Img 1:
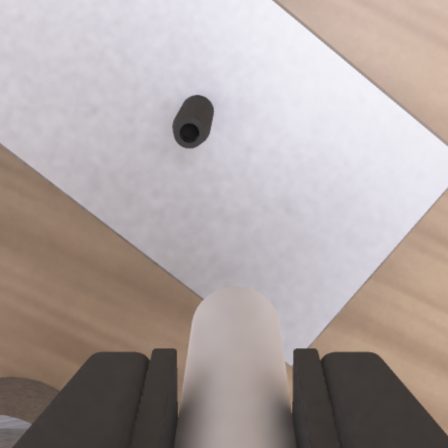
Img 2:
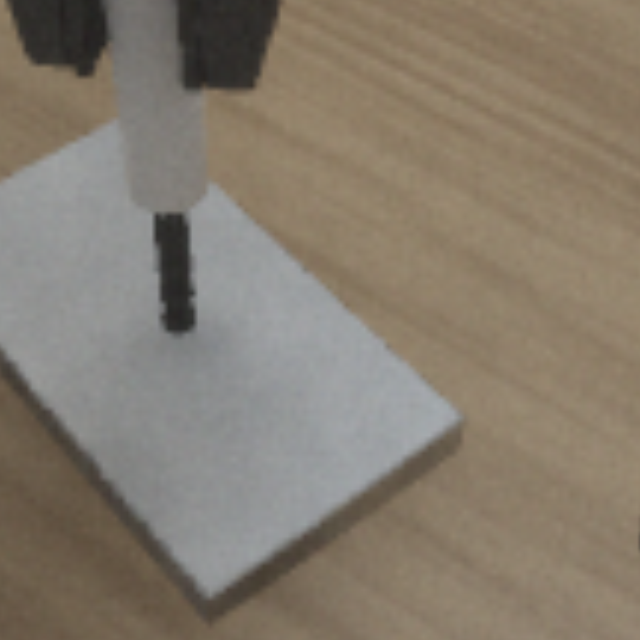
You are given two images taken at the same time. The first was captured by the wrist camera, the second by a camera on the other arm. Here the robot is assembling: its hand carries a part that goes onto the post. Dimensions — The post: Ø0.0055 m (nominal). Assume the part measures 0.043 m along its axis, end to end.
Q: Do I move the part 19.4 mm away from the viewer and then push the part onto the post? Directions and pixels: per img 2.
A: Yes. It's already straight, so go ahead.
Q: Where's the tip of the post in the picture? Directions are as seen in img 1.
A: x=189, y=133
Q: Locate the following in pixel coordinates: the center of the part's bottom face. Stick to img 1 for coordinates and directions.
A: x=235, y=327
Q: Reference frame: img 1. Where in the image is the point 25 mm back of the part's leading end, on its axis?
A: x=235, y=433
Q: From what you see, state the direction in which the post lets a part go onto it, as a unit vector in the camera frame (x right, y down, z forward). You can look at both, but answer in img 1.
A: [0.00, -0.20, 0.98]
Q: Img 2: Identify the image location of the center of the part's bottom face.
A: x=167, y=185
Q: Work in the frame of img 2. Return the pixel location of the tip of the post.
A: x=169, y=208
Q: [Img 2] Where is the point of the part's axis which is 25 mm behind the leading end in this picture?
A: x=153, y=25
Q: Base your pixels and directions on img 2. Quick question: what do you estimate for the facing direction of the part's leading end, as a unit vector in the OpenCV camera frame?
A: [0.08, 0.73, 0.68]
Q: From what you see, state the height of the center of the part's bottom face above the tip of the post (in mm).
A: 25.2 mm
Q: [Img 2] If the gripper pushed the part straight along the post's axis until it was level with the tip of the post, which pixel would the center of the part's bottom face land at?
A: x=179, y=316
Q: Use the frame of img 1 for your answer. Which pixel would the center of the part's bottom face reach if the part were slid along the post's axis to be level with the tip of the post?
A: x=235, y=263
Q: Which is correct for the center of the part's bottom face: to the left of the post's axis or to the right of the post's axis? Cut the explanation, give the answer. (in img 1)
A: right
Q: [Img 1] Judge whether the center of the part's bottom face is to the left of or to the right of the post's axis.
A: right
